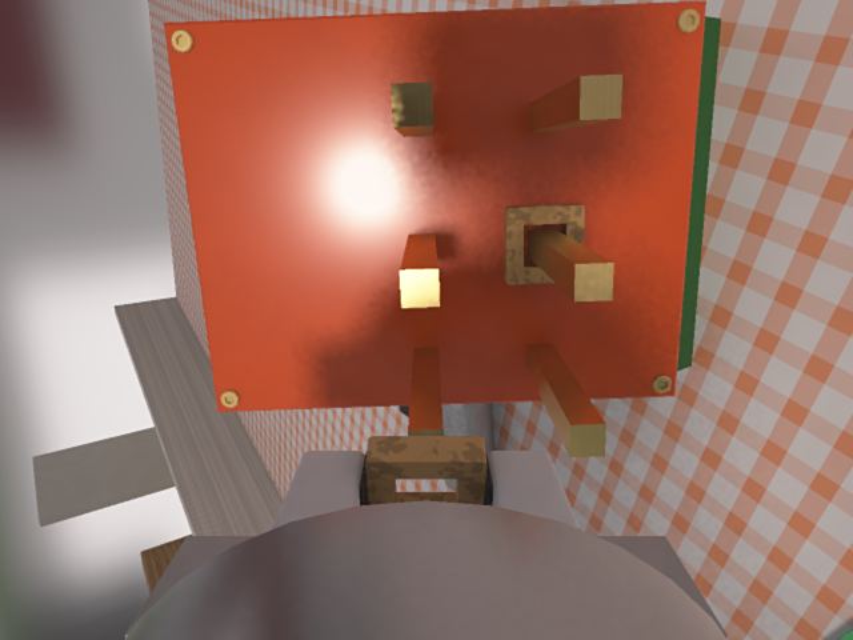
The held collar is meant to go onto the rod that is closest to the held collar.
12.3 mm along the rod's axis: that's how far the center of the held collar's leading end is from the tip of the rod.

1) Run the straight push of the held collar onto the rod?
Not yet. Swing the held collar's tail end 22° to the near side, pivoting on its leading end. Roll it 2° counterclockwise, as seen from its tail end. Then slide it straight on.
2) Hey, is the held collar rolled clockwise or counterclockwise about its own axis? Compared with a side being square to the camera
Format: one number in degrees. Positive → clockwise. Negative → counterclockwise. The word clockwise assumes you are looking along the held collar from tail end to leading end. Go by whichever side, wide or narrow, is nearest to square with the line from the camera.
0
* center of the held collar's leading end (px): (426, 472)
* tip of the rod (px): (426, 446)
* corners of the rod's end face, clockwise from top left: (407, 430), (443, 429), (444, 461), (409, 462)
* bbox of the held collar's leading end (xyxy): [367, 435, 484, 506]
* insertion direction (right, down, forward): [0.00, -0.26, 0.96]
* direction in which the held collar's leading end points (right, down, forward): [0.00, -0.60, 0.80]
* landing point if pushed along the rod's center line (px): (426, 445)
